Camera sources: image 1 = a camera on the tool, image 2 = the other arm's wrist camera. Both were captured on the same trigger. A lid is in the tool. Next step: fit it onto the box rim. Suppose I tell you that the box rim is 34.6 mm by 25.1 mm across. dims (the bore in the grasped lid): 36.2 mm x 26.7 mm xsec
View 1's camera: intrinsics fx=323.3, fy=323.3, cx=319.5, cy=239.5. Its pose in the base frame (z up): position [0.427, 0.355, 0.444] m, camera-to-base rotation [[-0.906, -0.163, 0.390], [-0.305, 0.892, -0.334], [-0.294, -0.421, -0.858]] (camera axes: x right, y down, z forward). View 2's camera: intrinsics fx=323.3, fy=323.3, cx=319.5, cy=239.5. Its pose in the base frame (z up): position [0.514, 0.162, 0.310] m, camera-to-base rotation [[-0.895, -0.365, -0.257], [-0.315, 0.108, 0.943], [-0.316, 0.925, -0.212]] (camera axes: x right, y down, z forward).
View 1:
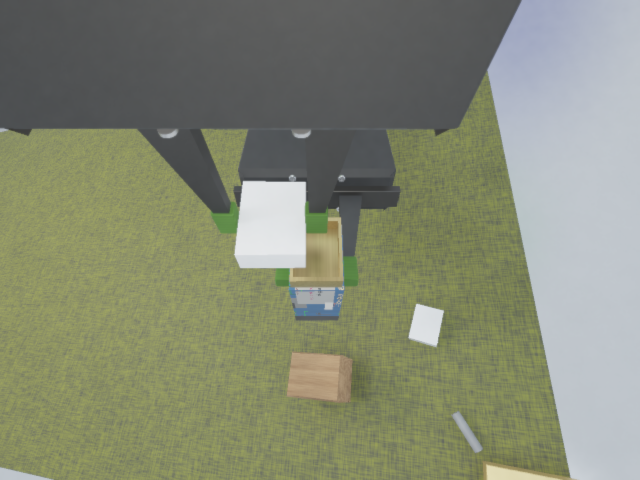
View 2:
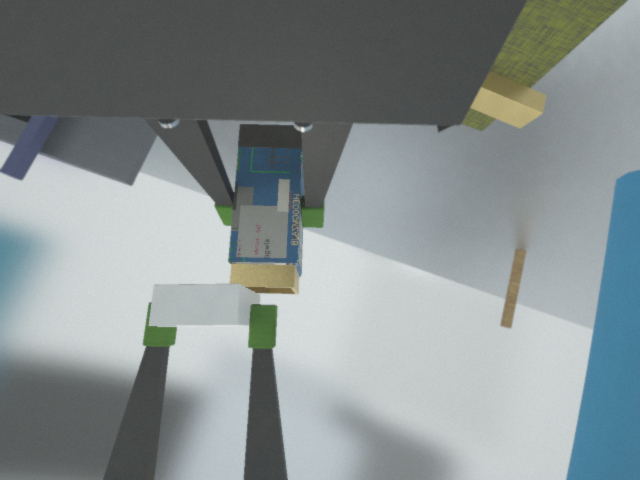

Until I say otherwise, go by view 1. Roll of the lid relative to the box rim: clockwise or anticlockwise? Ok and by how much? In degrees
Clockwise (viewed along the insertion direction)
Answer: anticlockwise, 1°

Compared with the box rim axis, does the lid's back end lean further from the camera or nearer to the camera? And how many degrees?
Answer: further, 1°

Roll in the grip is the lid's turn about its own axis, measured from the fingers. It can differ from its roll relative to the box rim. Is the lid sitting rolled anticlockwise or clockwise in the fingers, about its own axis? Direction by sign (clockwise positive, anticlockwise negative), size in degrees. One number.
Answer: -1

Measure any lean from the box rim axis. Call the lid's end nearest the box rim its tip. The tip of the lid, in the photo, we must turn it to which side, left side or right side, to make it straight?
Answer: right

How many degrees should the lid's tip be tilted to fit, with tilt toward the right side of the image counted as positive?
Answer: 2°

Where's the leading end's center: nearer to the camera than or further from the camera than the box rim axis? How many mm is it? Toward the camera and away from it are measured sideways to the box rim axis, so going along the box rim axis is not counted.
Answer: further, 12 mm

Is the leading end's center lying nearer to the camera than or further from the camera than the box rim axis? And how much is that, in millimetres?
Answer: further, 12 mm
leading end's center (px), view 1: (275, 231)
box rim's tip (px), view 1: (316, 247)
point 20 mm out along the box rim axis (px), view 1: (316, 227)
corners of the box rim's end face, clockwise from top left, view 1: (292, 217), (340, 217), (343, 281), (289, 281)
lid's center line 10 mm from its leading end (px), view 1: (273, 220)
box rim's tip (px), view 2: (268, 290)
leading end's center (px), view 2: (214, 290)
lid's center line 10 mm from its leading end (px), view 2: (212, 315)
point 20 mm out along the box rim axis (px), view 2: (265, 338)
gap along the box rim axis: 1 mm
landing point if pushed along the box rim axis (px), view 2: (215, 287)
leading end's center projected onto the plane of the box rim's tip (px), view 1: (275, 232)
